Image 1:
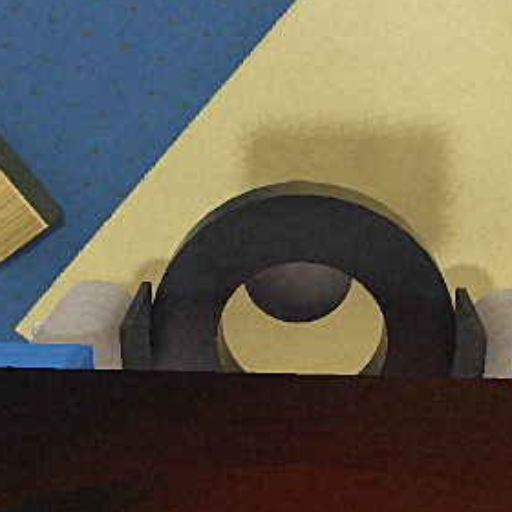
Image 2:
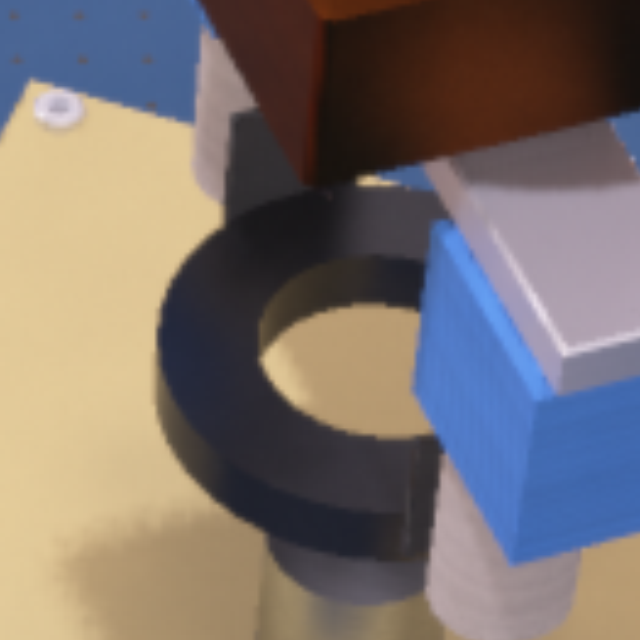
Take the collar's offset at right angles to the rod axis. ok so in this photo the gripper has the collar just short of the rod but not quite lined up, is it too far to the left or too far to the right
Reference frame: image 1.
too far to the right

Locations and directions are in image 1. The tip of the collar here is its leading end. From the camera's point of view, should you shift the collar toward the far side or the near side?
The near side
